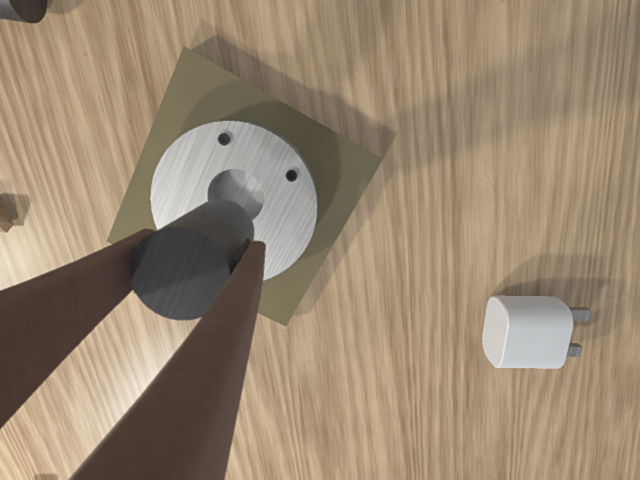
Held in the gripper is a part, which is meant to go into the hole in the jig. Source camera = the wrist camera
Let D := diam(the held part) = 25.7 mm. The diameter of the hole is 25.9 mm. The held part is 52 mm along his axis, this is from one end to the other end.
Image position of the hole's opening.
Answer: (235, 197)
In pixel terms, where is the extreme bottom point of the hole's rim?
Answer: (237, 224)
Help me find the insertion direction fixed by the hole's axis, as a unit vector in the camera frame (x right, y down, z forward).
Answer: [0.00, -0.30, 0.95]
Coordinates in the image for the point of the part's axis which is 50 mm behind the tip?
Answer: (182, 272)
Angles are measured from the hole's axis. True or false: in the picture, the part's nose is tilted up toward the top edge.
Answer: False
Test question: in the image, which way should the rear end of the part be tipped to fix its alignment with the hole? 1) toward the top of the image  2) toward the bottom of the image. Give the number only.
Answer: 2
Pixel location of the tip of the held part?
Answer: (221, 231)
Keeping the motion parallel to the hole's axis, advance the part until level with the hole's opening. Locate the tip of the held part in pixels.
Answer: (237, 214)
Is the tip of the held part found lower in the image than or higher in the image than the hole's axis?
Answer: Lower
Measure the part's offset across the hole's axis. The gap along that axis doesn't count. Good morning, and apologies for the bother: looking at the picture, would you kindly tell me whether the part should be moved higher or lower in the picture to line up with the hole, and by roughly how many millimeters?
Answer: Higher, by 7.9 mm
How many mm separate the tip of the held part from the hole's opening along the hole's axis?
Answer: 29.3 mm
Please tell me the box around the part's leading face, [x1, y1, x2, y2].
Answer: [188, 199, 254, 262]
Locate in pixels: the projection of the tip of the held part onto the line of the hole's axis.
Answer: (219, 211)
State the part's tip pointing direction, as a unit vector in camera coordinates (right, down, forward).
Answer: [-0.04, -0.24, 0.97]
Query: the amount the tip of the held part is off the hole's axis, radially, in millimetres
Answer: 7.9 mm
